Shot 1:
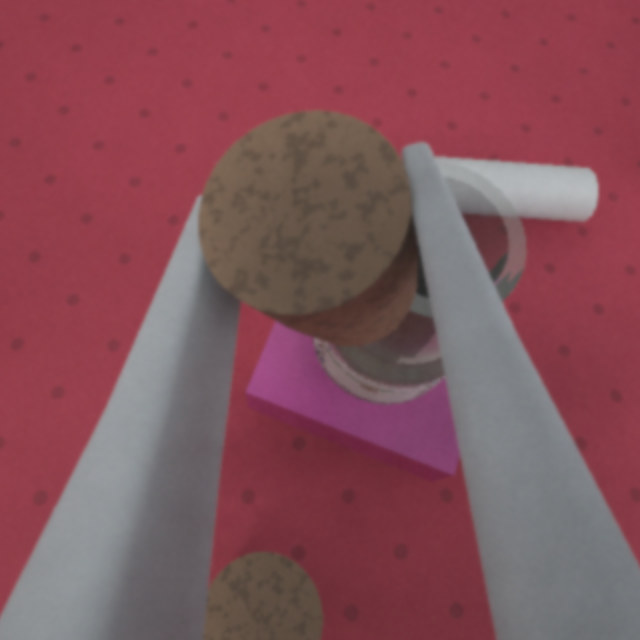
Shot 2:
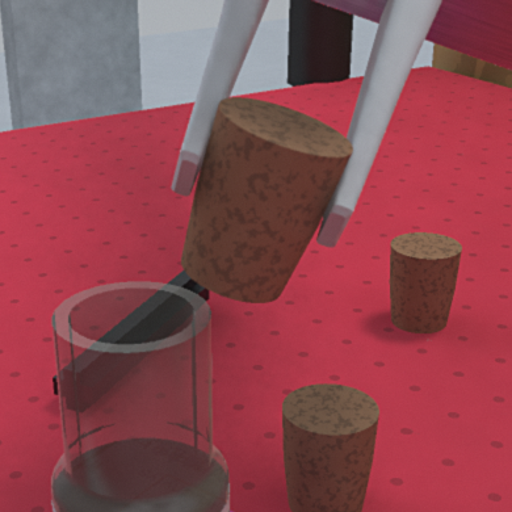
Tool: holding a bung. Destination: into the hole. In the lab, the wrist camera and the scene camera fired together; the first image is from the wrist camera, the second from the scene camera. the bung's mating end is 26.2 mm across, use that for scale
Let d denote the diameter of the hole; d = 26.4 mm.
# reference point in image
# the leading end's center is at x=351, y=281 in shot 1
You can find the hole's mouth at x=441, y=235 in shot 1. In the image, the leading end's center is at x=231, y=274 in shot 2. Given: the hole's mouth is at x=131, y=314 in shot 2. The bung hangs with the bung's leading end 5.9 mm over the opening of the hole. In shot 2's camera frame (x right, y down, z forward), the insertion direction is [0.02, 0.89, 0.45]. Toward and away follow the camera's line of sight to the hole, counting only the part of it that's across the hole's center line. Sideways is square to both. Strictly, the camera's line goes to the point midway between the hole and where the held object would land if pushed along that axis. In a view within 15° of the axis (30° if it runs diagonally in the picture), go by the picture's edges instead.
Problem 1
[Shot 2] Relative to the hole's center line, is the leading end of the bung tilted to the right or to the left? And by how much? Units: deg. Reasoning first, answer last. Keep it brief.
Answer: Leading end at x=231, y=274
30 mm back along its center line: x=279, y=144
If it were straight, that would be at x=231, y=136
The difference has a component of 47.7 px to the right
At about 5.08 px/mm, that's 47.7 / 5.08 = 9.4 mm
Its rear end leans asin(9.4 / 30) = 18° that way, so its leading end points to the left
Answer: 18° left
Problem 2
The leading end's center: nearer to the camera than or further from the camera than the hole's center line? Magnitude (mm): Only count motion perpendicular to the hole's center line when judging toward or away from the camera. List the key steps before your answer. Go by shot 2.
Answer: Shot 2: leading end at x=231, y=274, hole at x=131, y=314
Shot 1: leading end at x=351, y=281, hole at x=441, y=235
Let g be the gap along the axis, d the offset away from shot 2's camera, and s the offset to the right in shot 2
s ≈ 21.2 mm
In shot 2 it looks 7.2 mm out along the axis: 0.9 g + 0.44 d - 0.03 s = 7.2
In shot 1 it looks -14.7 mm out along the axis: 0.48 g - 0.55 d - 0.68 s = -14.7
Solving: g = 5.9 mm, d = 5.7 mm
Answer: 5.7 mm further
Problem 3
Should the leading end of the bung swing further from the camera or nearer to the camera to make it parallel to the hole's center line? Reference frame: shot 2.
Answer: nearer
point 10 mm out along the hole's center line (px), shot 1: x=455, y=212
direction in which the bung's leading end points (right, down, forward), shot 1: [0.24, 0.37, 0.90]
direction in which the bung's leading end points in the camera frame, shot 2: [-0.29, 0.84, 0.46]
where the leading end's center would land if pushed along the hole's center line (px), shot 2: x=231, y=300
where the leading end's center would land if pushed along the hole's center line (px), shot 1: x=347, y=293
